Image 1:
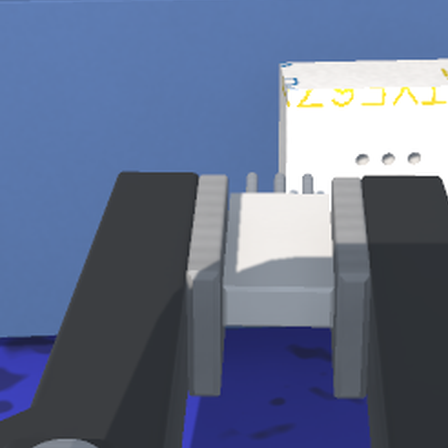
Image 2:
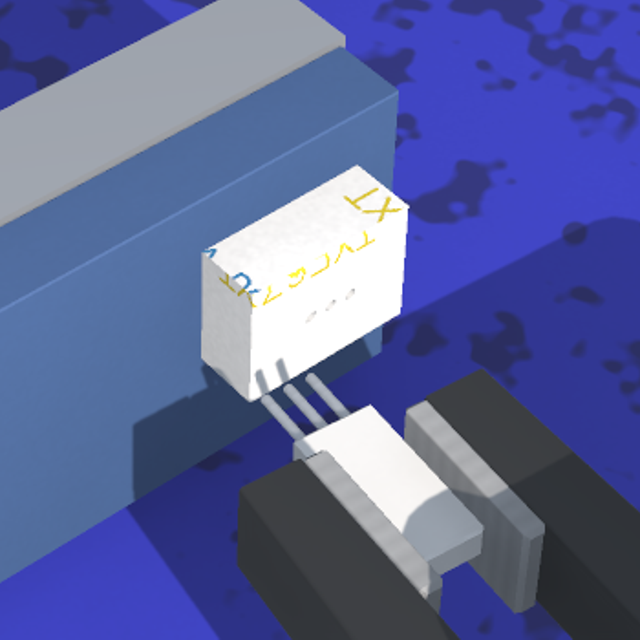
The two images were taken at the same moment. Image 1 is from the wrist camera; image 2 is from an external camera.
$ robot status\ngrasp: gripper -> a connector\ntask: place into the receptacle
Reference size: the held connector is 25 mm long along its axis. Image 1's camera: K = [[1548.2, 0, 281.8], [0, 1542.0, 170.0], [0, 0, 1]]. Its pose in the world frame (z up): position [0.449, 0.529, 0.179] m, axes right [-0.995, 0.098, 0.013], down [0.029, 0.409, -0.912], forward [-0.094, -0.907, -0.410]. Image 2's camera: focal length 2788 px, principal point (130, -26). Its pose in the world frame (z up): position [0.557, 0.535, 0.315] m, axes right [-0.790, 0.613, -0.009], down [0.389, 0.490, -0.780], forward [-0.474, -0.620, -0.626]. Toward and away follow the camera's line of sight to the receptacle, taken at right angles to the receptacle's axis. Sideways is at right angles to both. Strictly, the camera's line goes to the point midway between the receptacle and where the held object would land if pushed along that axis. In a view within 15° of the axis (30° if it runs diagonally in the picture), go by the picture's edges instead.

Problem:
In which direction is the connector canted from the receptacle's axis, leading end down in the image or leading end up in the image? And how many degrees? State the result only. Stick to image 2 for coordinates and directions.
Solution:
Up, 5°
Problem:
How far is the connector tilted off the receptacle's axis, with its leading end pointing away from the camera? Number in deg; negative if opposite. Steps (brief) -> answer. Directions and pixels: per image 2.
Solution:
Leading end at (287, 387)
20 mm back along its center line: (414, 528)
If it were straight, that would be at (432, 517)
The difference has a component of 5.6 px towards the camera
At about 5.12 px/mm, that's 5.6 / 5.12 = 1.1 mm
Its tail end leans asin(1.1 / 20) = 3° that way, so its leading end points away from the camera
Answer: 3
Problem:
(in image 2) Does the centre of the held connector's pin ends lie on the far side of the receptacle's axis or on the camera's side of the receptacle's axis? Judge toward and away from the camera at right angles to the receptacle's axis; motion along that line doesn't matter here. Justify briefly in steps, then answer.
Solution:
Image 2: leading end at (287, 387), receptacle at (331, 306)
Image 1: leading end at (280, 177), receptacle at (388, 160)
Let g be the gap along the axis, d the offset away from image 2's camera, and s the offset downward in image 2
s ≈ 8.6 mm
In image 2 it looks 1.8 mm out along the axis: 0.86 g + 0.51 d - 0.01 s = 1.8
In image 1 it looks -2.2 mm out along the axis: 0.43 g + 0.88 d + 0.17 s = -2.2
Solving: g = 6.6 mm, d = -7.4 mm
Answer: Camera's side
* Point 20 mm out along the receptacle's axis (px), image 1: (426, 254)
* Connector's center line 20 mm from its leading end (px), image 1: (278, 280)
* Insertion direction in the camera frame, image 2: [-0.61, -0.49, 0.62]
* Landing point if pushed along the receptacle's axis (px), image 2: (243, 348)
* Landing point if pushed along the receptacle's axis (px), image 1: (273, 149)
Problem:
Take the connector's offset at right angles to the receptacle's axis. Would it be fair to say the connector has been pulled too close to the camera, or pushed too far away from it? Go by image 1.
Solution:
pulled
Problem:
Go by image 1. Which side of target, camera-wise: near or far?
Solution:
Near.
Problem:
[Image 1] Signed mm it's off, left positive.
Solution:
10.3 mm
